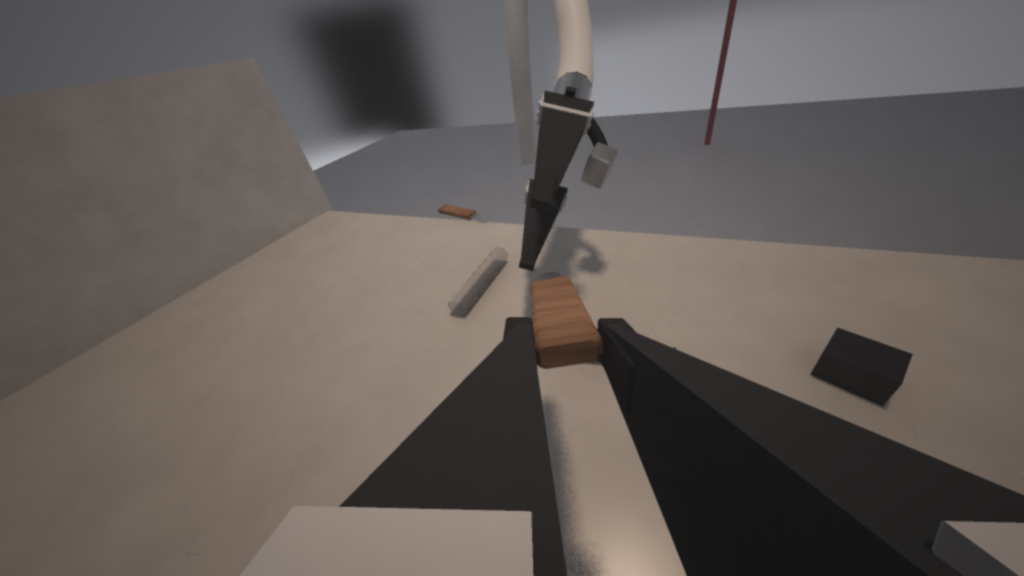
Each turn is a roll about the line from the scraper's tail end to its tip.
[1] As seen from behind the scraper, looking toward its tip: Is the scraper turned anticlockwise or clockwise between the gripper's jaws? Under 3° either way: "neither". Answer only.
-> Anticlockwise
